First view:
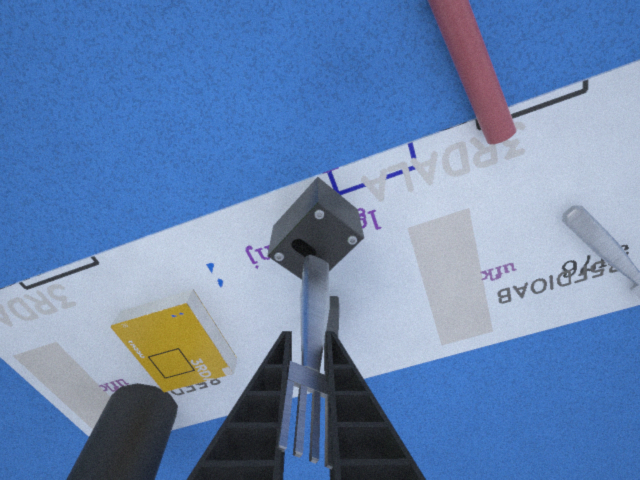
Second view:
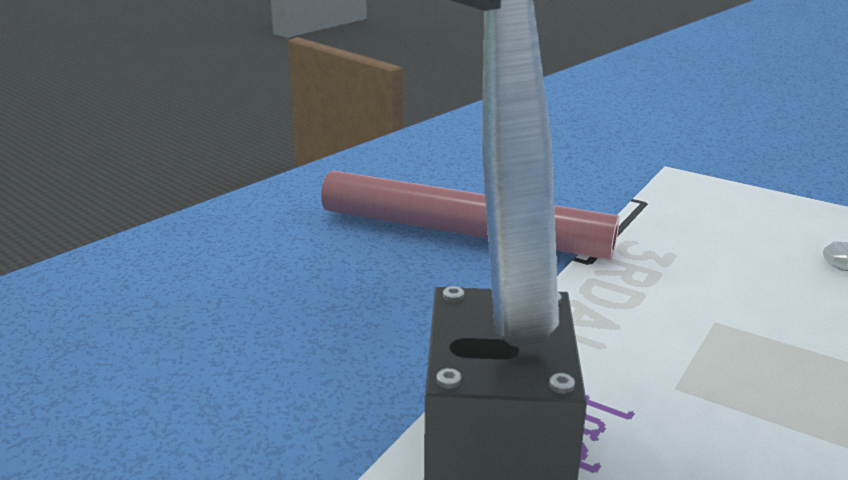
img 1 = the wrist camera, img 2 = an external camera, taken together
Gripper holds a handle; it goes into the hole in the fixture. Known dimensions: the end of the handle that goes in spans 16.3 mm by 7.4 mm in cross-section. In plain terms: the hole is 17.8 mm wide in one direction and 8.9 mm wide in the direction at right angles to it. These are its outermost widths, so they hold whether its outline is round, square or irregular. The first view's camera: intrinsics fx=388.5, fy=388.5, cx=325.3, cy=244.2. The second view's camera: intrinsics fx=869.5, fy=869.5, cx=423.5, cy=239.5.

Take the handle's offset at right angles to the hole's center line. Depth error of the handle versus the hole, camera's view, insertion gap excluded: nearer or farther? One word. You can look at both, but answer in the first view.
farther

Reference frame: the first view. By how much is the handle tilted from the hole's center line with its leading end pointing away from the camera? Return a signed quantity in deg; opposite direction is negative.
+8

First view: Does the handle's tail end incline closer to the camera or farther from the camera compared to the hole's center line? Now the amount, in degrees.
closer, 8 degrees

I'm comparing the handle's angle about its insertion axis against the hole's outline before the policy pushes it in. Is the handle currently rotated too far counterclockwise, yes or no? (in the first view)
Yes.

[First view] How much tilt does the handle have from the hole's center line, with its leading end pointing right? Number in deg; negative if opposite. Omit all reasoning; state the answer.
+2

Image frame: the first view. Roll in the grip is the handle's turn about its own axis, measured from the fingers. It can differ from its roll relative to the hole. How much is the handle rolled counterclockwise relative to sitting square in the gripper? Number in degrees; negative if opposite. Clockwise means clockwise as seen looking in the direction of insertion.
-25

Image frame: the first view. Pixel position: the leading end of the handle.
(316, 260)

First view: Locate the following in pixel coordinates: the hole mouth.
(303, 248)

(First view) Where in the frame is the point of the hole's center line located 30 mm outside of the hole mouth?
(302, 276)

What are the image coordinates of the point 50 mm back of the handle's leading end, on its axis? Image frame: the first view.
(314, 302)

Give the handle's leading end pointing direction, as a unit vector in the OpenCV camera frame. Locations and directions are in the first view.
[0.00, -0.38, 0.92]

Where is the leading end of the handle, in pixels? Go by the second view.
(527, 340)

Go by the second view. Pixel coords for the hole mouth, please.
(484, 348)

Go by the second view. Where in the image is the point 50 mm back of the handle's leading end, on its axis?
(516, 150)

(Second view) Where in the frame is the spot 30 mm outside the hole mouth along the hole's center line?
(489, 244)

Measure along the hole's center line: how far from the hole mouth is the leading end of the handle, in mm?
3.1 mm

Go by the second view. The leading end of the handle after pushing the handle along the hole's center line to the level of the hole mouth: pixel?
(526, 350)

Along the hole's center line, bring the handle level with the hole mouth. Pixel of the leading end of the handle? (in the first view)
(316, 258)
